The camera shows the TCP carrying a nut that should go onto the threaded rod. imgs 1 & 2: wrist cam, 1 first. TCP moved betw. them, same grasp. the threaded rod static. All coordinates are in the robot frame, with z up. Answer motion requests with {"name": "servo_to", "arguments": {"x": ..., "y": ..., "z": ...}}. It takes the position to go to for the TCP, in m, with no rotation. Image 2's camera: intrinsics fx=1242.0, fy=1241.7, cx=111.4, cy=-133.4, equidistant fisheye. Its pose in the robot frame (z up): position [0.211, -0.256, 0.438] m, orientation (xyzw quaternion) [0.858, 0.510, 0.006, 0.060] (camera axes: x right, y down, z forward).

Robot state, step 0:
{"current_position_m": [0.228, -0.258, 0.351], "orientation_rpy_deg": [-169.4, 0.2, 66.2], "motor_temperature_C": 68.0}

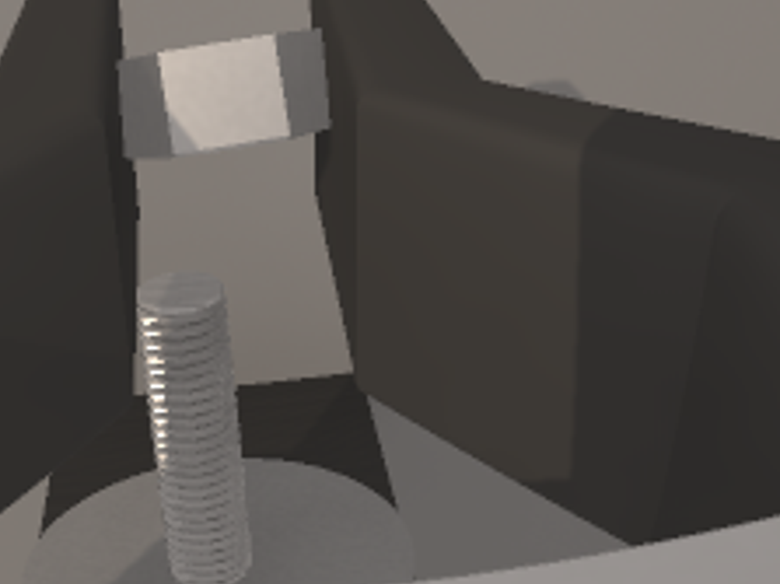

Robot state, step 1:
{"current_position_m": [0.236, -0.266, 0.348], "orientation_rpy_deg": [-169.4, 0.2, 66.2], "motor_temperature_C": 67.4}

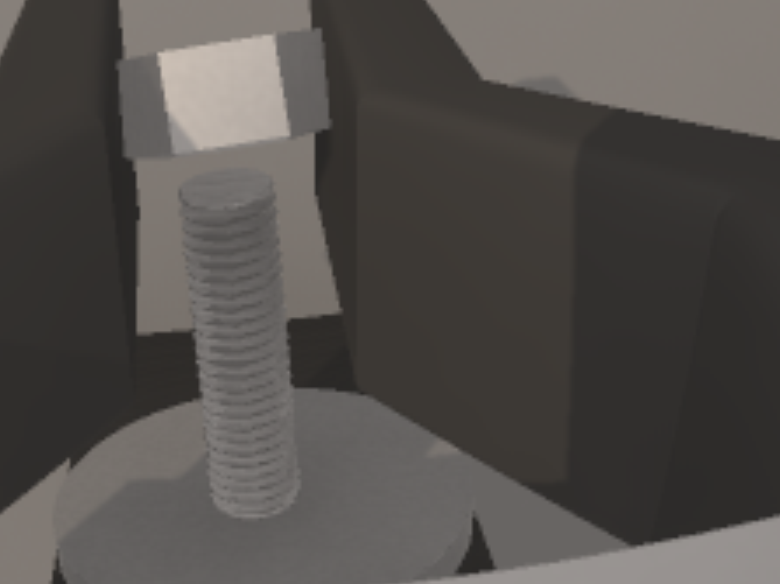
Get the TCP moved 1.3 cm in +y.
{"name": "servo_to", "arguments": {"x": 0.236, "y": -0.253, "z": 0.348}}
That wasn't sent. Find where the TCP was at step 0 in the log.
[0.228, -0.258, 0.351]
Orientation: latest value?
[-169.4, 0.2, 66.2]
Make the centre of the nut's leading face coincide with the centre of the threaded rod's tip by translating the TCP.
{"name": "servo_to", "arguments": {"x": 0.243, "y": -0.270, "z": 0.335}}
